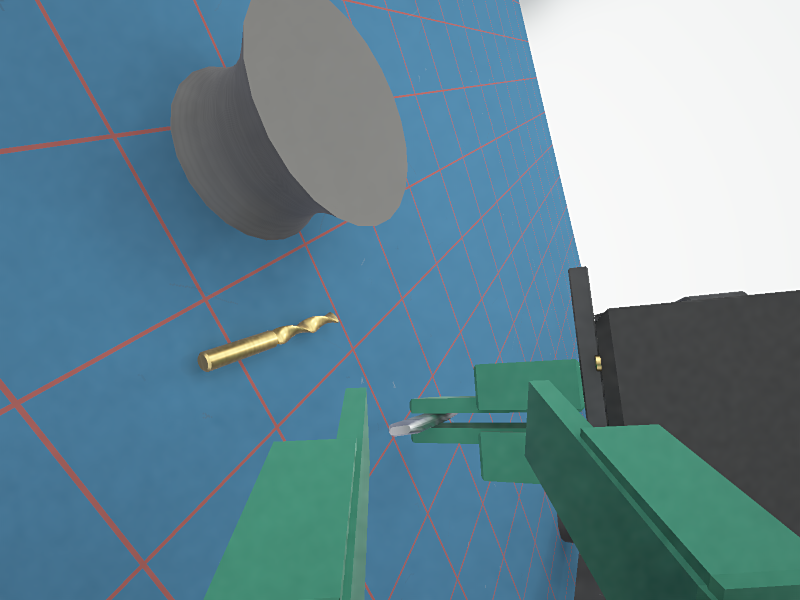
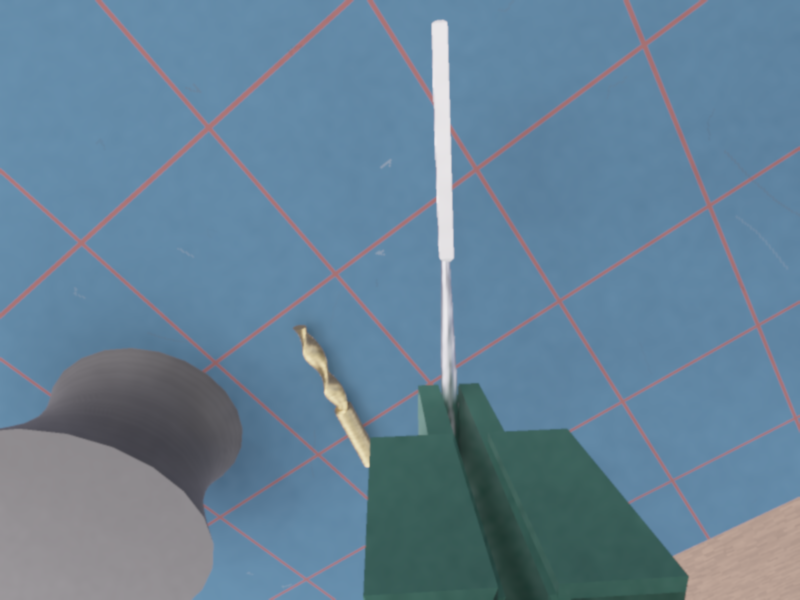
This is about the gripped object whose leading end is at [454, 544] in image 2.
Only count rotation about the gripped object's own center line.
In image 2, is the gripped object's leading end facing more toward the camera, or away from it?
Away
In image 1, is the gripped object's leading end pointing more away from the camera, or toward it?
Toward
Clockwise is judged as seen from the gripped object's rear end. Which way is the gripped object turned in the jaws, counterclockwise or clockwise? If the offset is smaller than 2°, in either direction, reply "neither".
Clockwise
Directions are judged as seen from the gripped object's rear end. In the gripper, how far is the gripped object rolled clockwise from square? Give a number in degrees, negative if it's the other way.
7.5
